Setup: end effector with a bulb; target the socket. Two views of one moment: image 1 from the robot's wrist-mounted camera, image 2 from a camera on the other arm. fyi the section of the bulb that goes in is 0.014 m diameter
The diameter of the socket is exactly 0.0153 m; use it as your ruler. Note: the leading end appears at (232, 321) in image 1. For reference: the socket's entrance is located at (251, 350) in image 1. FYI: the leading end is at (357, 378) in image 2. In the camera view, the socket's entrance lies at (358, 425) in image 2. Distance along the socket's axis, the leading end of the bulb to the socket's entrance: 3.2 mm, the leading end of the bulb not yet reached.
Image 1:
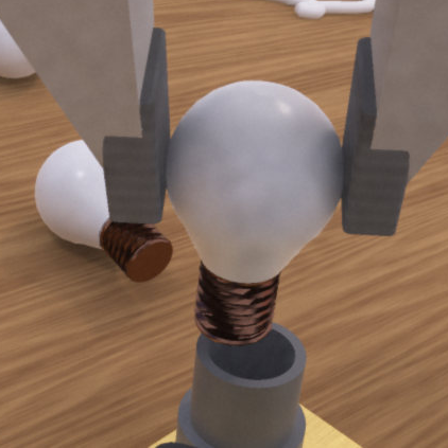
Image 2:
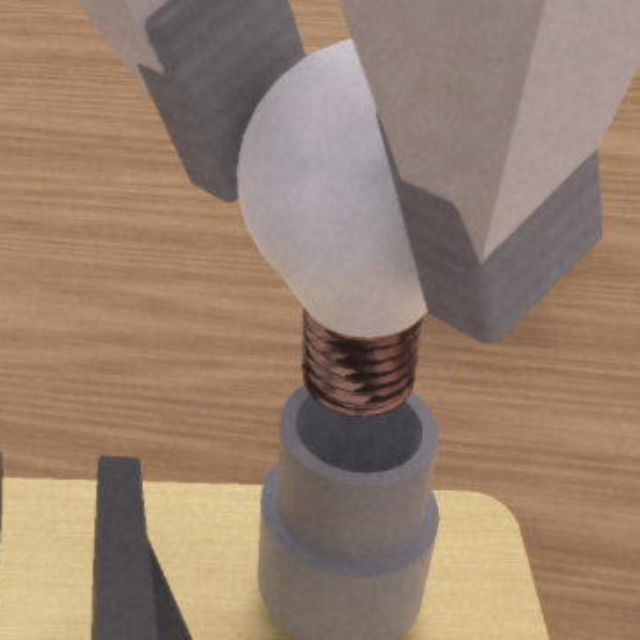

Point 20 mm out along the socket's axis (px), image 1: (265, 252)
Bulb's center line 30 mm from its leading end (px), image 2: (372, 181)
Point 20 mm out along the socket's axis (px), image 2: (374, 299)
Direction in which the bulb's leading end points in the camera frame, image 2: [0.12, 0.73, 0.67]
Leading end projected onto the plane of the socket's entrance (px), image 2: (355, 397)
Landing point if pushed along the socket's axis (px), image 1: (230, 336)

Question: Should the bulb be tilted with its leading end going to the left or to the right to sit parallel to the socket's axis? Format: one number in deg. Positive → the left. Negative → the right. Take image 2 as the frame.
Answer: 2

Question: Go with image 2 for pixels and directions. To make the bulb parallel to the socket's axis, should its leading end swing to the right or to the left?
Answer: Left

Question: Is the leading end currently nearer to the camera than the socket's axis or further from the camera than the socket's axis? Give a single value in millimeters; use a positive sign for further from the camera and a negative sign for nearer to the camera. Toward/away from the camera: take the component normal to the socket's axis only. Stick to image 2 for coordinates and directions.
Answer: 5.0

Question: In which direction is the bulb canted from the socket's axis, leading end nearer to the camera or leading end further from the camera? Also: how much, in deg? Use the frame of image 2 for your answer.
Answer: Further, 3°

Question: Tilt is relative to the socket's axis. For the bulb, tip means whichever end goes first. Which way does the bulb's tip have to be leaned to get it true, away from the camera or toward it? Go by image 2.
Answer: Toward
